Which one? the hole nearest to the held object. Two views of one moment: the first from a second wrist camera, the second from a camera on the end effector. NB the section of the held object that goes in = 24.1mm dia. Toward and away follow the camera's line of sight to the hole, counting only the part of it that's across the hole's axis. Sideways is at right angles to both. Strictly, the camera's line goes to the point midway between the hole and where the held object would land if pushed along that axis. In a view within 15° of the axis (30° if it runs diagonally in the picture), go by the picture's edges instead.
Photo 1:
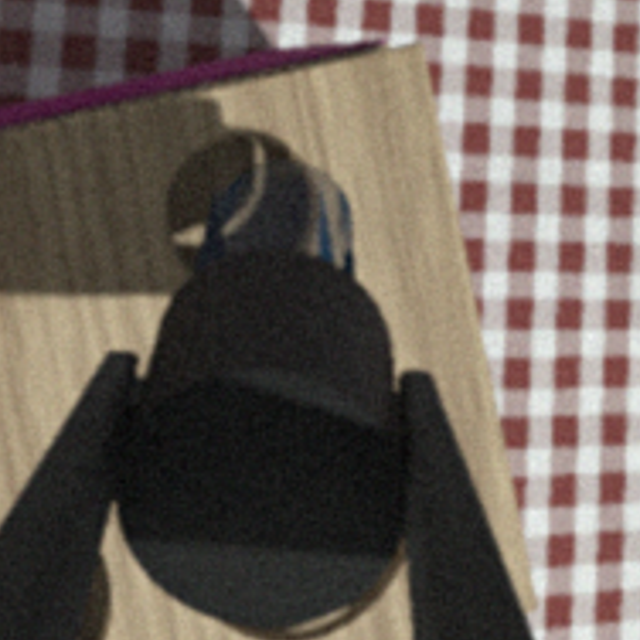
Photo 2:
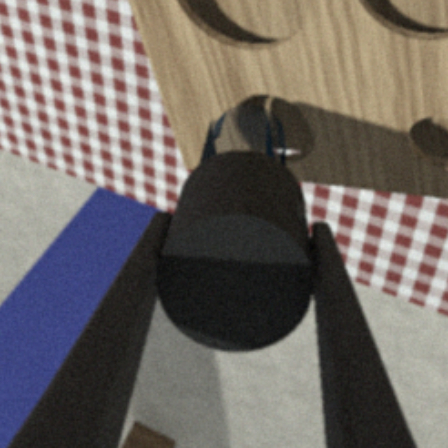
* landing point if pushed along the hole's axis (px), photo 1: (272, 216)

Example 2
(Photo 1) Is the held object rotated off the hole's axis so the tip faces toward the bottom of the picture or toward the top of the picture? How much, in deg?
24° up
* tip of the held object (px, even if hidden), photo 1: (285, 221)
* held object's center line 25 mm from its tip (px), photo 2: (245, 173)

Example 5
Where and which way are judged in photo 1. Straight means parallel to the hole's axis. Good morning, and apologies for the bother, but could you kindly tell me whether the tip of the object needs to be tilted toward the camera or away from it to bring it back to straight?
Toward

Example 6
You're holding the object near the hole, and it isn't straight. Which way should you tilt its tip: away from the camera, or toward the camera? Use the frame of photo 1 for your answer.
toward
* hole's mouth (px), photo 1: (243, 211)
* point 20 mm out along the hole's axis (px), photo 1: (276, 225)
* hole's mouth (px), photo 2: (272, 129)

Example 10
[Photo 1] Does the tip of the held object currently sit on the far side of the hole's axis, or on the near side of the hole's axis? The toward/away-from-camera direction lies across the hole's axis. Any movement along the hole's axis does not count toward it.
far side

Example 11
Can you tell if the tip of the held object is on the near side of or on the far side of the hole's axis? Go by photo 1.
far side
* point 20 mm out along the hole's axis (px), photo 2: (250, 169)
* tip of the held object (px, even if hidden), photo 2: (248, 137)
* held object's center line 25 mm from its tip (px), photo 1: (279, 290)
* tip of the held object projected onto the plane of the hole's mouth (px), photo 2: (257, 123)
